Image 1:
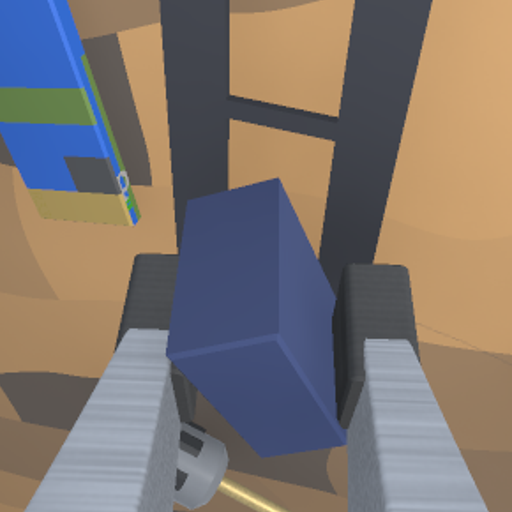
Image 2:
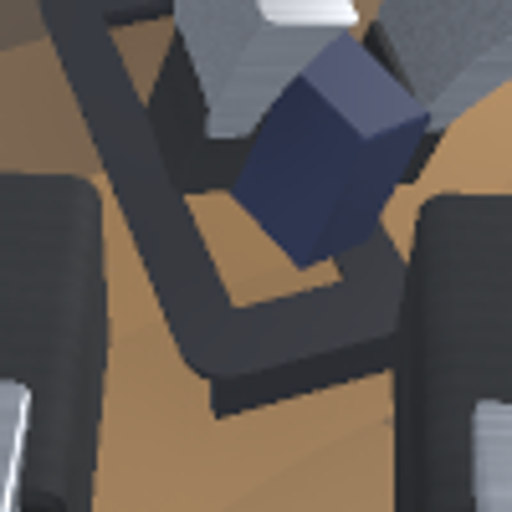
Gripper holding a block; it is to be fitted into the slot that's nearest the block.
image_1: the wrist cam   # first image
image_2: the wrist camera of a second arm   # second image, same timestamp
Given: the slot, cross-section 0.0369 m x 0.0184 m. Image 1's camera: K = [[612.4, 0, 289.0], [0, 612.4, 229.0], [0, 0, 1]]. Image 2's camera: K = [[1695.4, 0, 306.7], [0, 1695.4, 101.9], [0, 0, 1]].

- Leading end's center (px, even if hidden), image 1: (269, 253)
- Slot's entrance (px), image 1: (273, 216)
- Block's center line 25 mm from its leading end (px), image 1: (268, 384)
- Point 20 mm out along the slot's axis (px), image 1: (236, 294)
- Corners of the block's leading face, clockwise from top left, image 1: (192, 199), (276, 178), (333, 298), (264, 312)
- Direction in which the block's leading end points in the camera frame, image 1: [-0.01, -0.74, 0.68]
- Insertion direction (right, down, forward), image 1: [0.27, -0.63, 0.73]
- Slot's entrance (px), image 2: (252, 213)
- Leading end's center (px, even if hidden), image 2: (266, 185)
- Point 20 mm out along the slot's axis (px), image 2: (251, 122)
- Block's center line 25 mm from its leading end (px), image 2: (317, 70)
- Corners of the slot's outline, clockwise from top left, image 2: (165, 153), (267, 129), (346, 279), (235, 308)
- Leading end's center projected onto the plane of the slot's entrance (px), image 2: (266, 218)
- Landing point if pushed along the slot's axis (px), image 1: (281, 226)
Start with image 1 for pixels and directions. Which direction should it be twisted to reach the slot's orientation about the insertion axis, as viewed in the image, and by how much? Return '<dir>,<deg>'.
clockwise,22
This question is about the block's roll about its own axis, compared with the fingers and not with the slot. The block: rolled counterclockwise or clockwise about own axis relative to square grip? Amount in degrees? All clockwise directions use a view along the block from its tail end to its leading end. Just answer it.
Counterclockwise, 22 deg
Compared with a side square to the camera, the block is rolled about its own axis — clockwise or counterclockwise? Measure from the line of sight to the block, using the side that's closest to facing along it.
Counterclockwise
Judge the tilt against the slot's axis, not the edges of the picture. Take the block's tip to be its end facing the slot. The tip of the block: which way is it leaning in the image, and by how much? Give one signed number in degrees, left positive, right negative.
18°
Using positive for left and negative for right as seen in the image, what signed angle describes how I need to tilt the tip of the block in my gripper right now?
-18°
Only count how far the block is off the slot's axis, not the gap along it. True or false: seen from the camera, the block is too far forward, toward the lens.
False
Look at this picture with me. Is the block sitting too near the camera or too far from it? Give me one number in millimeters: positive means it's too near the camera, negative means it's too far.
-1.3 mm
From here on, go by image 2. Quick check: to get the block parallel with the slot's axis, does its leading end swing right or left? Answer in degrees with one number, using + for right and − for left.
18
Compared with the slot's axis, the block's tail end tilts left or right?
Right
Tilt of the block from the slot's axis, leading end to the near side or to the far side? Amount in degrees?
0 deg
